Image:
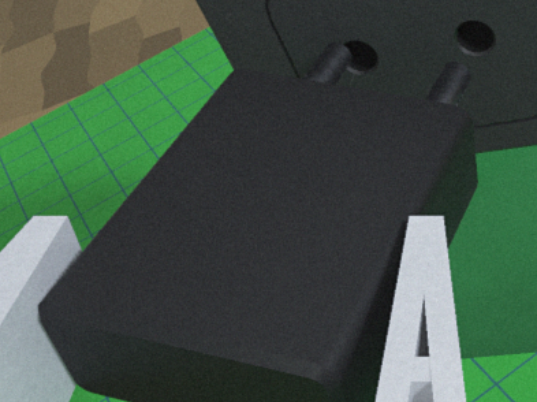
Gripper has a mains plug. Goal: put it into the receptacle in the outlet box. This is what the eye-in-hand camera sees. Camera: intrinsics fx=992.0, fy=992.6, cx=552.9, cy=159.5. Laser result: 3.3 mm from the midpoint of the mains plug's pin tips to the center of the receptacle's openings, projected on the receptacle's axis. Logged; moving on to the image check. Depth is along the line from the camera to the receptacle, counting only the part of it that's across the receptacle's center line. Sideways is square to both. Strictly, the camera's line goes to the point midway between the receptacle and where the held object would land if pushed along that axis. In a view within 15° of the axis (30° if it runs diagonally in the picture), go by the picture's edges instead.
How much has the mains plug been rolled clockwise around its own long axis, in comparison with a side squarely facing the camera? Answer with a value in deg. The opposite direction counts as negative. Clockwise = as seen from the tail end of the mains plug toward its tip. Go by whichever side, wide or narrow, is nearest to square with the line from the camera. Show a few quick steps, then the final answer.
Across its tip, its midline runs from (327, 50) to (471, 73)
Square to the camera, that would run from (331, 19) to (463, 103)
So it's rolled about 31° counterclockwise
Answer: -31
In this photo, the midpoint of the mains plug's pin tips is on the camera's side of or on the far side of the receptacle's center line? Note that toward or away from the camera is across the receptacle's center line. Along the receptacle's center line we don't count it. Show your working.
Tip at (398, 62), receptacle at (415, 48)
Gap along the axis ≈ 3.3 mm
Pushed straight in, it lands at (403, 49)
Its miss has a component of 5.9 px away from the camera
Scale that way ≈ 5.28 px/mm
Offset = 5.9 / 5.28 = 1.1 mm
Answer: Far side
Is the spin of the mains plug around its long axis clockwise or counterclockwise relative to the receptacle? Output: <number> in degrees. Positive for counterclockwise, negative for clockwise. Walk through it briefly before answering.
Across its tip, its midline runs from (327, 50) to (471, 73)
Matched to the receptacle, that would run from (332, 65) to (468, 58)
So it's rolled about 14° clockwise
Answer: -14
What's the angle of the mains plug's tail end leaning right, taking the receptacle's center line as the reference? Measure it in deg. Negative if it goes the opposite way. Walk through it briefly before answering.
Tip at (398, 62)
50 mm back along its center line: (235, 317)
If it were straight, that would be at (303, 316)
The difference has a component of 64.6 px left
At about 9.03 px/mm, that's 64.6 / 9.03 = 7.2 mm
Its tail end leans asin(7.2 / 50) = 8° that way, so its tip points right
Answer: -8
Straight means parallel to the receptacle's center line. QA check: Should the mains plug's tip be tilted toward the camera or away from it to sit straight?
The tip should be tilted 6° away from the camera.
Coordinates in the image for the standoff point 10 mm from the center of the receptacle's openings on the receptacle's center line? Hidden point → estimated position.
(402, 86)
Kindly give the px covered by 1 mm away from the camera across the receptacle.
5.3
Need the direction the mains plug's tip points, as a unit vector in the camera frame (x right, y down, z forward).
[0.26, -0.66, 0.71]
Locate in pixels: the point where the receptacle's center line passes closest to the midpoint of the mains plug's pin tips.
(411, 60)
